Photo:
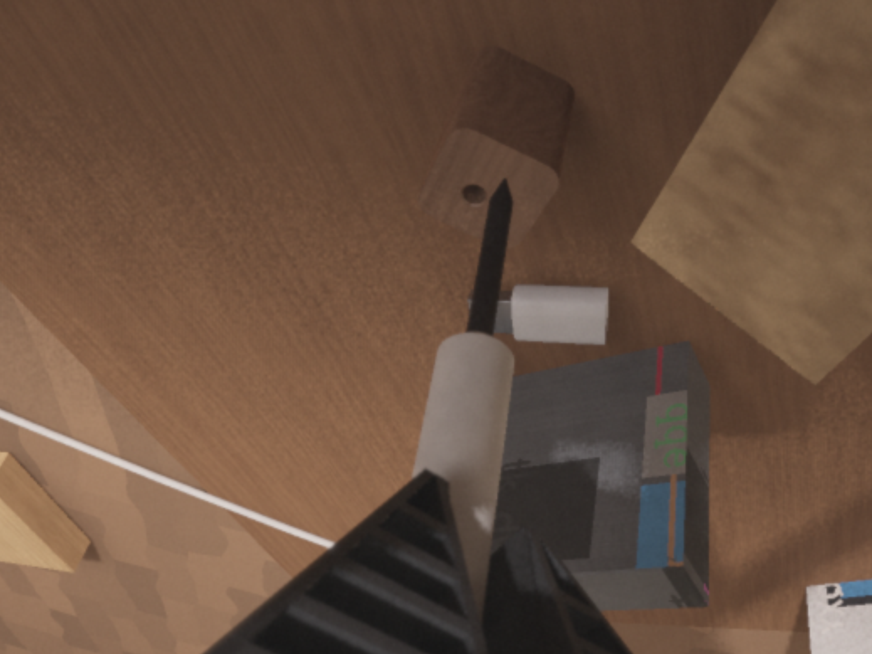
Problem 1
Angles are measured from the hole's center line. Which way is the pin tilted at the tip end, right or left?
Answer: Left

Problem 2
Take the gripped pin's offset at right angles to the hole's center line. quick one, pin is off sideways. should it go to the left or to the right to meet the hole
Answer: to the left

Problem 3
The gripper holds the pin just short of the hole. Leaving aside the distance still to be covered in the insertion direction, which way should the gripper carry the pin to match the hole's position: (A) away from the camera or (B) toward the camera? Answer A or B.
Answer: A

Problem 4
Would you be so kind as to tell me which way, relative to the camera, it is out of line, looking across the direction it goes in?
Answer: Toward the camera

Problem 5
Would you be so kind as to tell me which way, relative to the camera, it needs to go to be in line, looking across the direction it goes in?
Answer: Away from the camera
